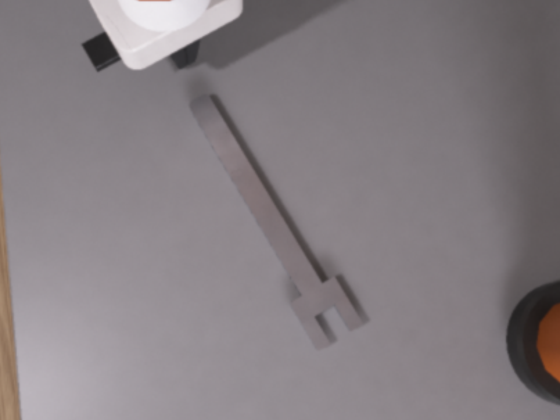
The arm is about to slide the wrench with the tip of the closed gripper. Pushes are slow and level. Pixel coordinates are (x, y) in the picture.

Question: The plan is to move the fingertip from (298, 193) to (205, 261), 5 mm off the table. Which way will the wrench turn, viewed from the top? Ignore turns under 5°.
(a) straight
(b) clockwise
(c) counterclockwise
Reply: c
